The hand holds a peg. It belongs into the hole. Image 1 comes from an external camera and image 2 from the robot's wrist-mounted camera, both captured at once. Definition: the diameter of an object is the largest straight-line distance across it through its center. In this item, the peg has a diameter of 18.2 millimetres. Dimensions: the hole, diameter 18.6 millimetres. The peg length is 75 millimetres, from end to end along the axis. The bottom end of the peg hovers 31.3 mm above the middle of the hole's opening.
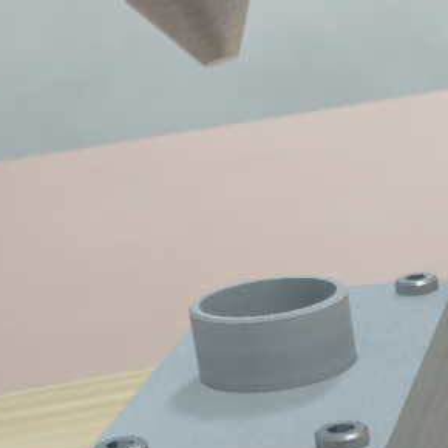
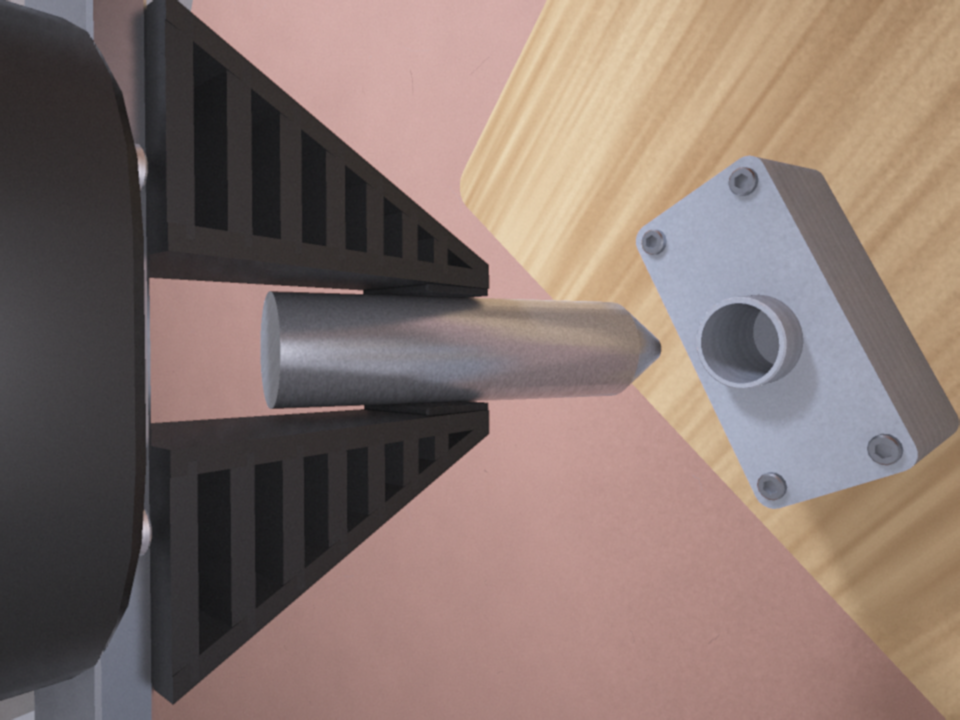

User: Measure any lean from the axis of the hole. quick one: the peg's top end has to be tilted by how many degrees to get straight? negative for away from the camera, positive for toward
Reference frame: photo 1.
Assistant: +16°
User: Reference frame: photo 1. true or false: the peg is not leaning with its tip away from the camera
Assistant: true
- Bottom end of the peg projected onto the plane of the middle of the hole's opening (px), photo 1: (257, 291)
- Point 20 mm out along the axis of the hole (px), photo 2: (695, 352)
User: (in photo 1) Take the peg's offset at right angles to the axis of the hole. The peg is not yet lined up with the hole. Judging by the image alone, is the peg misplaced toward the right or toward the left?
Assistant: Toward the left
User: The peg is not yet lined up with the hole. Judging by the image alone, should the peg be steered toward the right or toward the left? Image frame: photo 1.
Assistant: Toward the right
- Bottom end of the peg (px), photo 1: (221, 60)
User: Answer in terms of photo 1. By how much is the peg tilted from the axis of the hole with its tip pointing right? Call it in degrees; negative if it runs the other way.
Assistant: 11
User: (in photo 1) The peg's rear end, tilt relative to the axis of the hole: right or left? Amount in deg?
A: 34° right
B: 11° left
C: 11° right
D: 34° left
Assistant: B
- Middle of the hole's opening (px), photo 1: (268, 296)
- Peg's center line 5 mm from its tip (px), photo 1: (208, 24)
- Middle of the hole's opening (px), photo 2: (738, 343)
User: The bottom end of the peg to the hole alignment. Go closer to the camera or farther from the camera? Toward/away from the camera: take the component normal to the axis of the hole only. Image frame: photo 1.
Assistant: Closer
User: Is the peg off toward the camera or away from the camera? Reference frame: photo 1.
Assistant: away from the camera
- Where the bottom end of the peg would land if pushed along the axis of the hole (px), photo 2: (725, 335)
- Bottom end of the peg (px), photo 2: (653, 348)
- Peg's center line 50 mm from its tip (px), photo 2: (421, 349)
